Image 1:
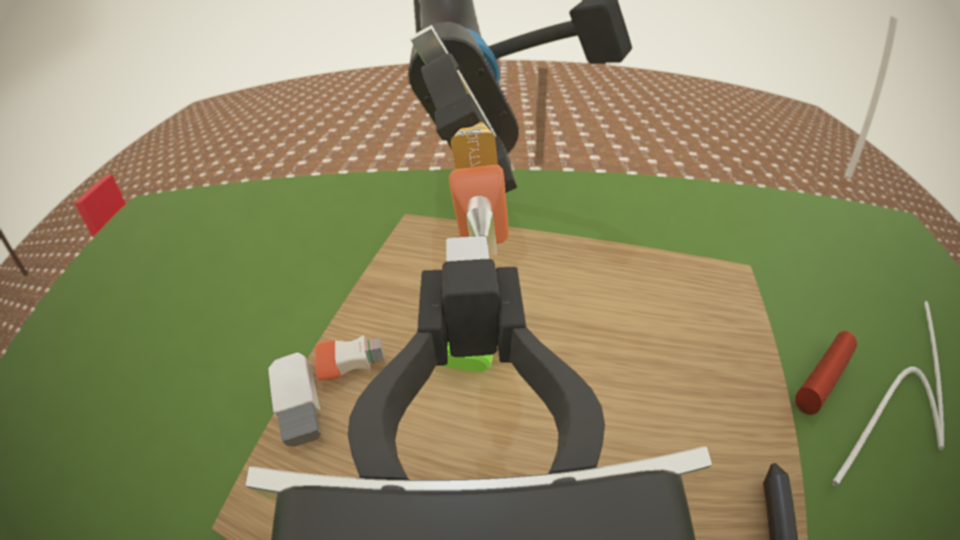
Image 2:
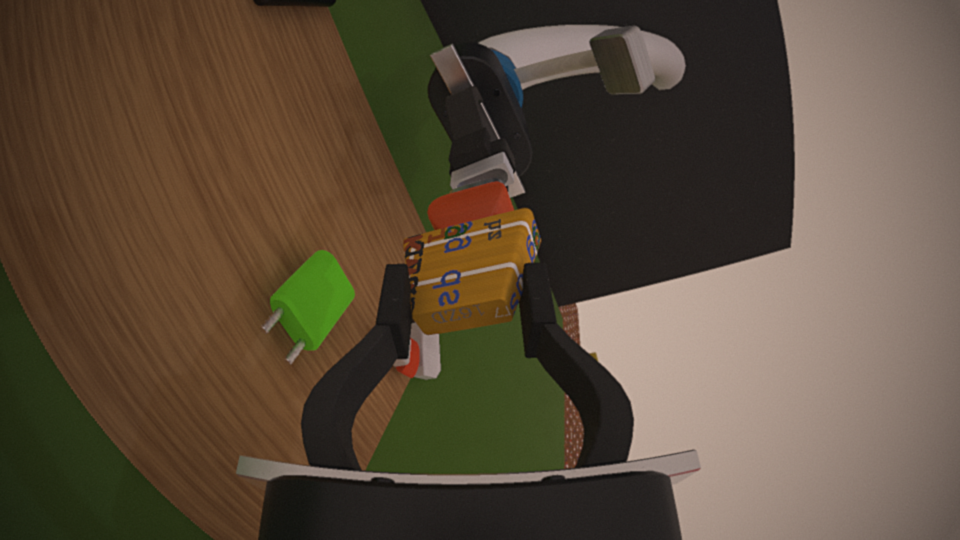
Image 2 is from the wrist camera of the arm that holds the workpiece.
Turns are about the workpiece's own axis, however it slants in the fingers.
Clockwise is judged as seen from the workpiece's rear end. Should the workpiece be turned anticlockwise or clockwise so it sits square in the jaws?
Clockwise
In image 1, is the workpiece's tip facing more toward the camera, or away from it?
Toward
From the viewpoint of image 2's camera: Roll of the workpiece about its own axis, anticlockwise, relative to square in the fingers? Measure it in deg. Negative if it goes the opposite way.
20
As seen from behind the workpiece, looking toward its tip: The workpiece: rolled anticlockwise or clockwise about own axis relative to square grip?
Anticlockwise
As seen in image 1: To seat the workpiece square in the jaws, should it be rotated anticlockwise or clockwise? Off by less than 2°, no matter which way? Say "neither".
Anticlockwise
